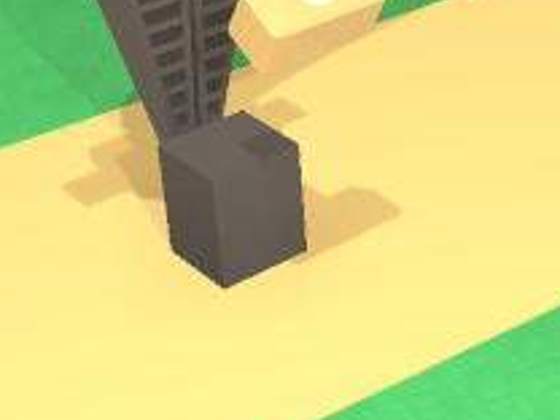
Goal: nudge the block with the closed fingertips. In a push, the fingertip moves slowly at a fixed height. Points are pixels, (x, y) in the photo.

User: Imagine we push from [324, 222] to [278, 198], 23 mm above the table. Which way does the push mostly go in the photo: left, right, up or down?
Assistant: left

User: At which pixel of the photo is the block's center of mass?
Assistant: [233, 198]

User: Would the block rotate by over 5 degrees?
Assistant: Yes
